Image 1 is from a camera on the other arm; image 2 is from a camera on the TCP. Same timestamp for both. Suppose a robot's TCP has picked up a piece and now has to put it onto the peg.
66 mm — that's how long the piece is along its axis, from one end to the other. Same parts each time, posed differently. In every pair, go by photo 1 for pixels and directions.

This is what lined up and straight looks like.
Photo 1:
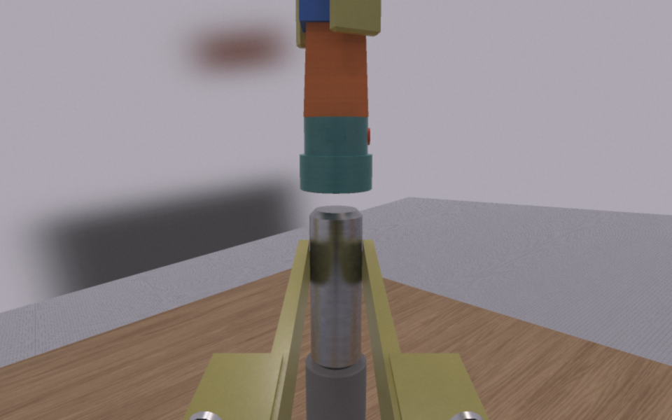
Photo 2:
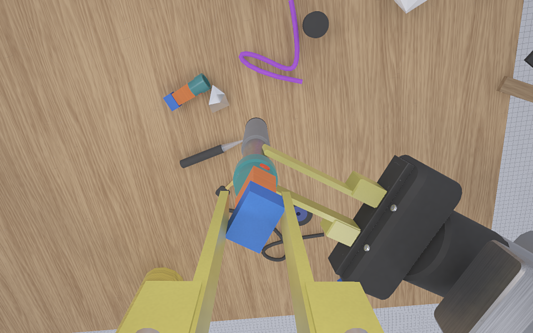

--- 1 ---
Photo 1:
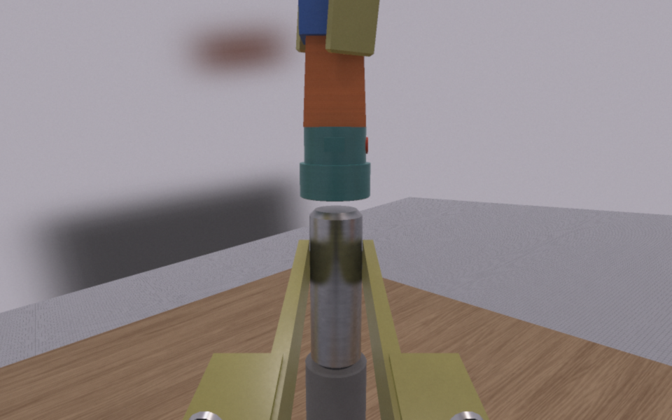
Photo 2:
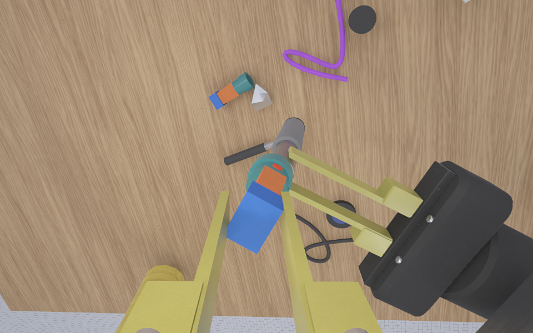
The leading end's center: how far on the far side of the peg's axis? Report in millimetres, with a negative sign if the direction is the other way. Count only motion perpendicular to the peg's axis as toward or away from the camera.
4
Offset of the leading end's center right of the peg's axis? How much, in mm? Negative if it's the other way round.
0
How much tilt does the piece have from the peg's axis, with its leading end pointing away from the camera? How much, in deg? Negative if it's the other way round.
0.0
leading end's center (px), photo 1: (335, 196)
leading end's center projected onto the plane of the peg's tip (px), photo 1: (335, 207)
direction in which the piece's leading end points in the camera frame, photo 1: [0.00, 0.98, 0.18]

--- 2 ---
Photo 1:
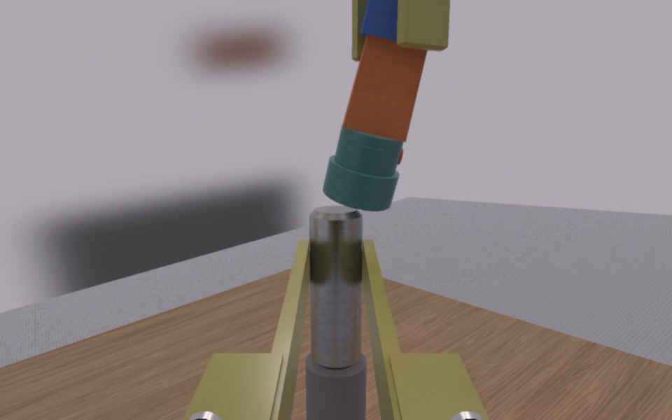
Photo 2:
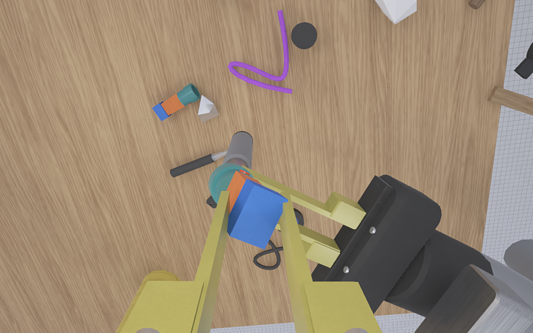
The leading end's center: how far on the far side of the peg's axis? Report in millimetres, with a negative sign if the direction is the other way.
4
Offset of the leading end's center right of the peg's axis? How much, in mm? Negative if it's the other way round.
7
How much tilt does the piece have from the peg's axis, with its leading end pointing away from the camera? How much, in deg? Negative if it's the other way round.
10.2
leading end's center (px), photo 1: (356, 197)
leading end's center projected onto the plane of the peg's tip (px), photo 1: (356, 207)
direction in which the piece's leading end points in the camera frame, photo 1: [-0.22, 0.91, 0.35]

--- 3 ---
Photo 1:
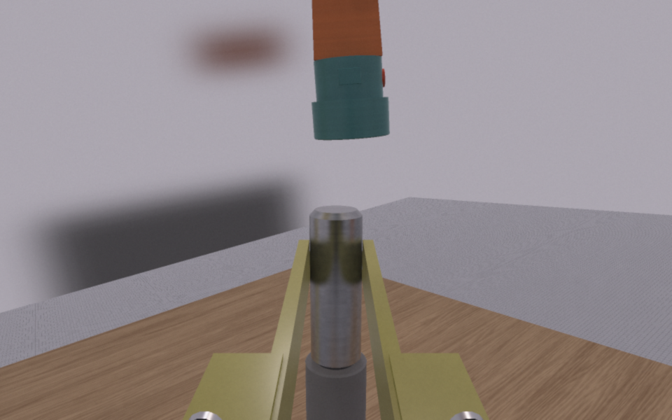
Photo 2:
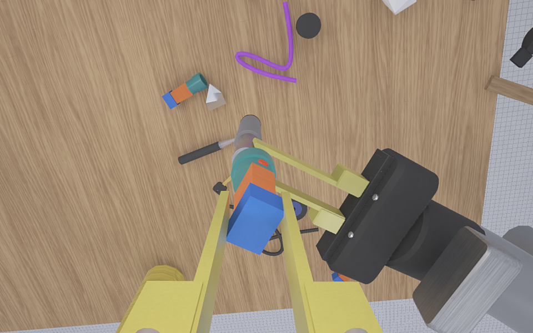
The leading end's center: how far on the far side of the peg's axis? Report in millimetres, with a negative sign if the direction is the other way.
-3
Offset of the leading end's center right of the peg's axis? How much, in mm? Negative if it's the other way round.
5
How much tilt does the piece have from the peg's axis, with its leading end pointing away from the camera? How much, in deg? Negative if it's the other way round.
3.4
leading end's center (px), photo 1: (351, 136)
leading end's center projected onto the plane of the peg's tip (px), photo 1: (351, 210)
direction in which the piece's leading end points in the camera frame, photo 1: [0.07, 0.97, 0.24]

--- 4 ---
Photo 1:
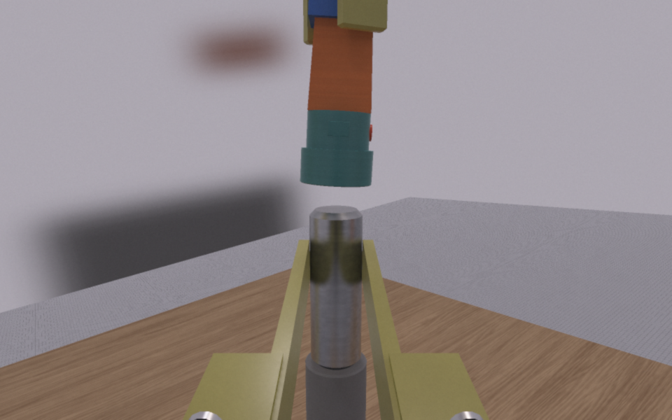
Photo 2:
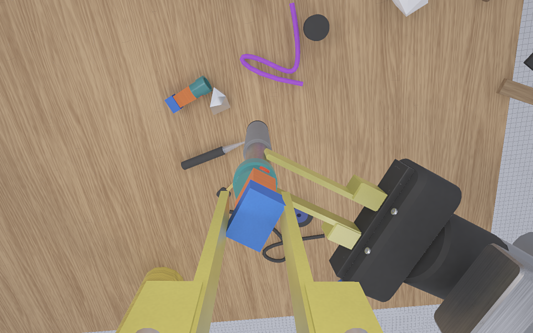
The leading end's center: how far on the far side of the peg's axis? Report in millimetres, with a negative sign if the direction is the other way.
2
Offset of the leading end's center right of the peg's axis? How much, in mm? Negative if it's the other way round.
0
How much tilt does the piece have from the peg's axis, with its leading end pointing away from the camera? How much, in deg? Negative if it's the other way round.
-1.2
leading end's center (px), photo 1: (335, 183)
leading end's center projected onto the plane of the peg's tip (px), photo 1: (335, 208)
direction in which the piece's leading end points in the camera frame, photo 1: [-0.05, 0.99, 0.16]

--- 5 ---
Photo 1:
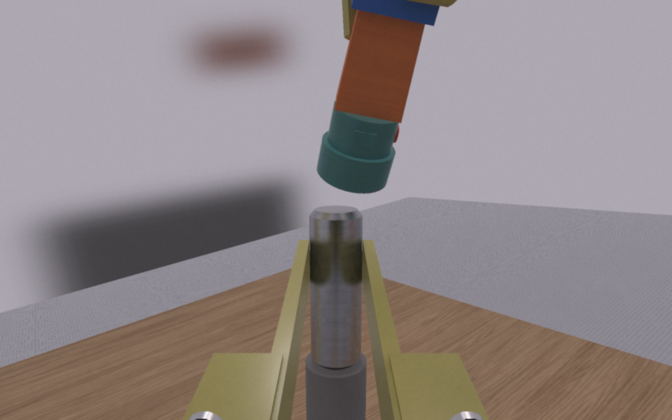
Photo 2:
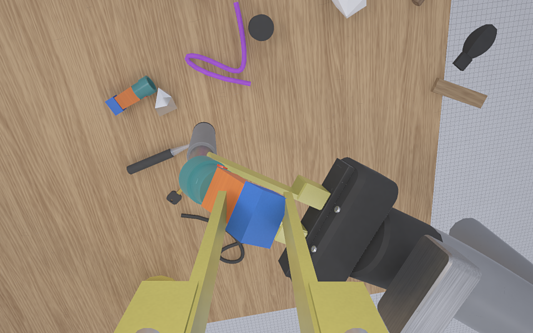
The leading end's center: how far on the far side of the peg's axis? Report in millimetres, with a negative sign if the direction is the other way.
2
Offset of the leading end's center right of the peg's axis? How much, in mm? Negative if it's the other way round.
6
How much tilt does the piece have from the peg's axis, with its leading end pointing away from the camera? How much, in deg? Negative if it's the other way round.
23.1
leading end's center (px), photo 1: (351, 174)
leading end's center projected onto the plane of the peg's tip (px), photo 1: (351, 208)
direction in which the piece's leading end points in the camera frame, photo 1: [-0.19, 0.82, 0.55]
